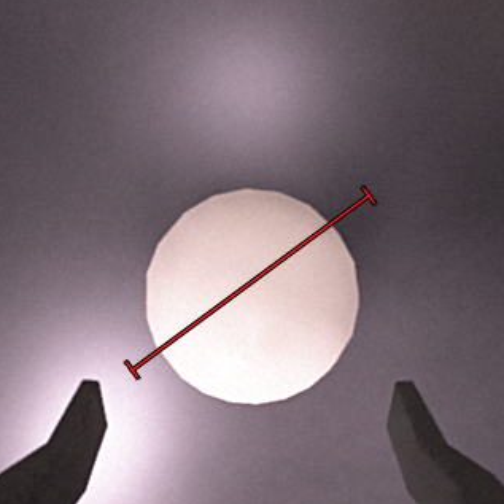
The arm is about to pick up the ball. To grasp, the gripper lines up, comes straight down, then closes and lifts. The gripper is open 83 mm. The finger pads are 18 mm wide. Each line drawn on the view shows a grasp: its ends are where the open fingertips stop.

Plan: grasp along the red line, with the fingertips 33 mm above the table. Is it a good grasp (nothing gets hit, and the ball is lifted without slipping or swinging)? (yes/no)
yes
